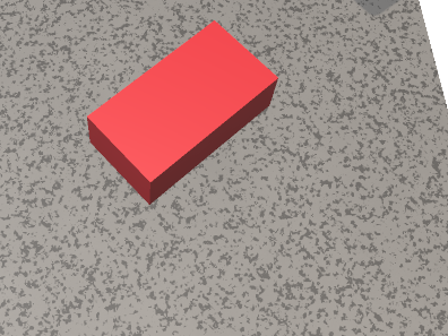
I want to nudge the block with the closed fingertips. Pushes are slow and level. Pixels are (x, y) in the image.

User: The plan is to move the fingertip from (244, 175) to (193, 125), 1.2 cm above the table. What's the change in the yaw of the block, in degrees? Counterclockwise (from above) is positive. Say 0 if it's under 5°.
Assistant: 0
